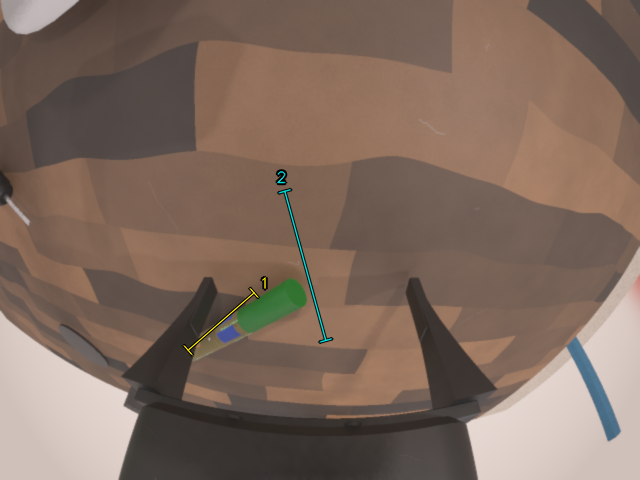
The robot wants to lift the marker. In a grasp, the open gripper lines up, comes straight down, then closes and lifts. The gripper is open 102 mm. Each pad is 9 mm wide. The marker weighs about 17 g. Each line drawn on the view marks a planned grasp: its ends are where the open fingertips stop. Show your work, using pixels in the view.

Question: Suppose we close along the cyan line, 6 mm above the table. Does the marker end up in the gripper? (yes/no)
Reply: Open fingertips: (284, 191) and (325, 340)
Way in: clear.
The fingers overlap it by 8 mm from their tips.
They only catch its edge, so the first finger pushes it aside.
Answer: no
